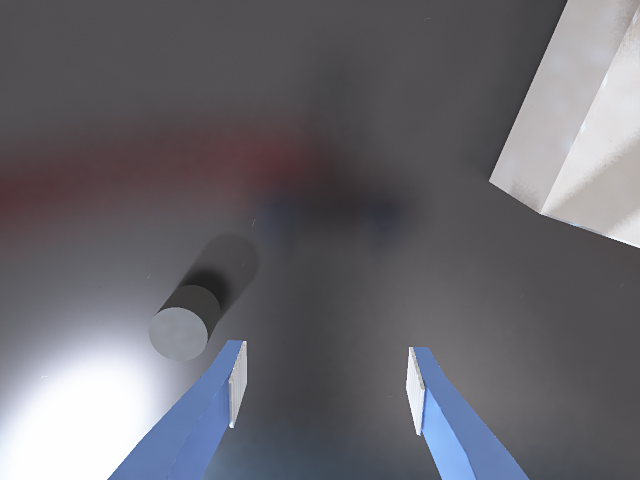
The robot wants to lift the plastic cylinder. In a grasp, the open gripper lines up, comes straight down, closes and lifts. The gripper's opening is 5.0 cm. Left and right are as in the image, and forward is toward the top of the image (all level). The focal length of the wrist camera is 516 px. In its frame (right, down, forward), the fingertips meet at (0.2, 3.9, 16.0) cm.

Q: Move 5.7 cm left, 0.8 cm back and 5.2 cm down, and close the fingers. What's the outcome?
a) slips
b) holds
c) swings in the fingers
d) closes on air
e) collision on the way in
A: b

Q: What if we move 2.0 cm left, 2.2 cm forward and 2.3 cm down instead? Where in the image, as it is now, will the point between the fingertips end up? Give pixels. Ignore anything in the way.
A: (269, 272)

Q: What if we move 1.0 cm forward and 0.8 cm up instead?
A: (326, 346)

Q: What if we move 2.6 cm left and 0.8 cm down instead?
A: (247, 350)

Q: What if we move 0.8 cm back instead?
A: (326, 386)

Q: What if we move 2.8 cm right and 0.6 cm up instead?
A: (419, 376)

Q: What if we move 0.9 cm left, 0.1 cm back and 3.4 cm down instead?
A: (303, 320)
